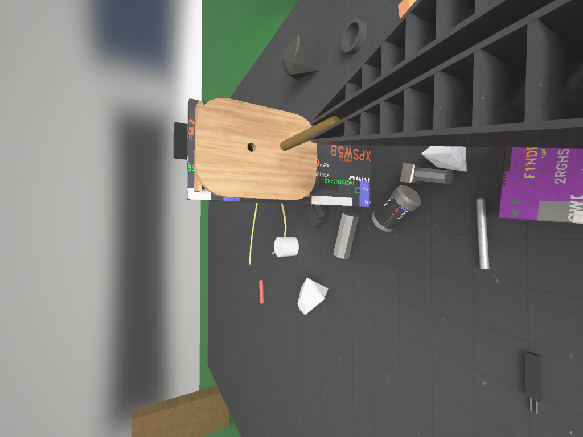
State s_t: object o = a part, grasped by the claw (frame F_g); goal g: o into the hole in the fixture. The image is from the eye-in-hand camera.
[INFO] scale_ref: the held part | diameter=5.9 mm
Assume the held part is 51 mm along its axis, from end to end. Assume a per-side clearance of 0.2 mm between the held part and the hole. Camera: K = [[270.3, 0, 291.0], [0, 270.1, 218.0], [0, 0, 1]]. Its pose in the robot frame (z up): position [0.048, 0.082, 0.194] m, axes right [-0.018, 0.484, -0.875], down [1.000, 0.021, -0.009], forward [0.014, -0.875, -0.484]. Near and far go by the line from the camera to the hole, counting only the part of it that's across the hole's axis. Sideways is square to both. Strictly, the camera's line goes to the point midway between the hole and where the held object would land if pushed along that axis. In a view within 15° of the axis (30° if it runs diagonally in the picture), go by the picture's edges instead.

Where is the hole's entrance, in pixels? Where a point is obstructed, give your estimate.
(251, 147)
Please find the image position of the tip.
(284, 146)
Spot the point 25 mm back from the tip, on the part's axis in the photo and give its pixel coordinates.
(305, 136)
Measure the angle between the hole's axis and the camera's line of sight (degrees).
24.3
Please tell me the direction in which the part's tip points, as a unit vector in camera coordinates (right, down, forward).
[-0.48, -0.02, 0.87]
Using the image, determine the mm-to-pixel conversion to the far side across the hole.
1.3
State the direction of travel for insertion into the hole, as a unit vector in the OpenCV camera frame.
[-0.48, -0.02, 0.87]
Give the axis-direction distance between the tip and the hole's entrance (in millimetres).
24
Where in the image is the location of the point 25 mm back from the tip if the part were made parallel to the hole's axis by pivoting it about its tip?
(305, 136)
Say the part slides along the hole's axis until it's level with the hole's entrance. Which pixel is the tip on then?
(268, 153)
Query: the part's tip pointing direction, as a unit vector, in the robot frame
[0.00, -1.00, 0.00]
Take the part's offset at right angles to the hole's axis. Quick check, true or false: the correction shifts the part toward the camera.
True
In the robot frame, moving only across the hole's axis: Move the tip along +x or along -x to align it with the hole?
-x
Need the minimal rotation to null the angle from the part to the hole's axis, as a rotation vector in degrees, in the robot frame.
[0, 0, 0]
